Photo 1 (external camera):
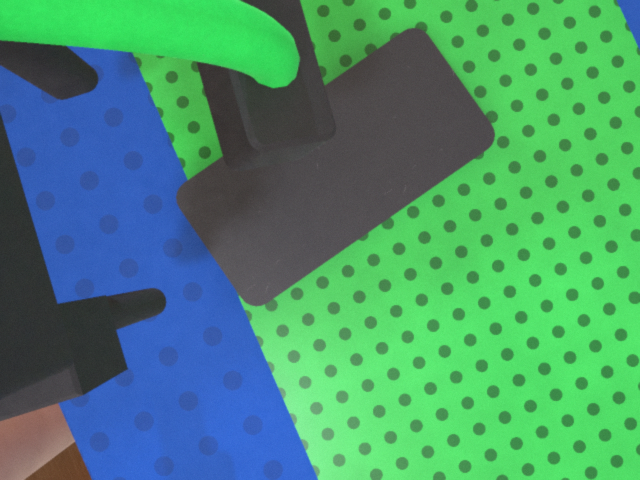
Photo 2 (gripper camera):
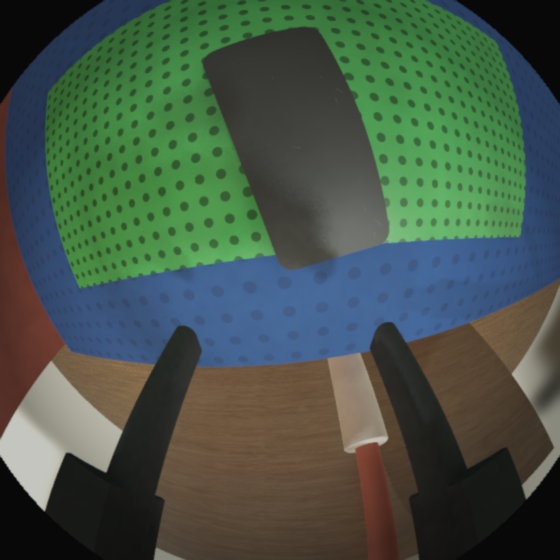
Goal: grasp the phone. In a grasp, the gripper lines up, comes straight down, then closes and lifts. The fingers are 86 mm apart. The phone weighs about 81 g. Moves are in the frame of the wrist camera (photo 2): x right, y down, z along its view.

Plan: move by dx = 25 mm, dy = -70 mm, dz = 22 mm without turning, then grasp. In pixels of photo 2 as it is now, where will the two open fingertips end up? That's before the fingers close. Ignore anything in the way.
(254, 214) and (390, 217)

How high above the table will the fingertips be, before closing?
4 mm

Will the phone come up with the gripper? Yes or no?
Yes

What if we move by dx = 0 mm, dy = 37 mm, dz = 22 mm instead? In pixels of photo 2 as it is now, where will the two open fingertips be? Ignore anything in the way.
(217, 386) and (351, 384)

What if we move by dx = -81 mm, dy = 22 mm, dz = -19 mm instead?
(82, 367) and (199, 399)

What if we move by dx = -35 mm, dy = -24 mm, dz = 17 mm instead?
(157, 290) and (299, 289)

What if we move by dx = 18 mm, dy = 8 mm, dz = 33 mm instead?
(245, 340) and (374, 335)

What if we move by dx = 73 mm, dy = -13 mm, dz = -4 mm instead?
(351, 319) and (471, 306)

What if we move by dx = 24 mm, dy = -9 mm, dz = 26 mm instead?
(253, 317) and (388, 312)

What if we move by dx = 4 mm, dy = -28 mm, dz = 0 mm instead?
(203, 286) and (381, 283)

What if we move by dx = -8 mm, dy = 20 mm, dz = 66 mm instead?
(221, 341) and (326, 340)
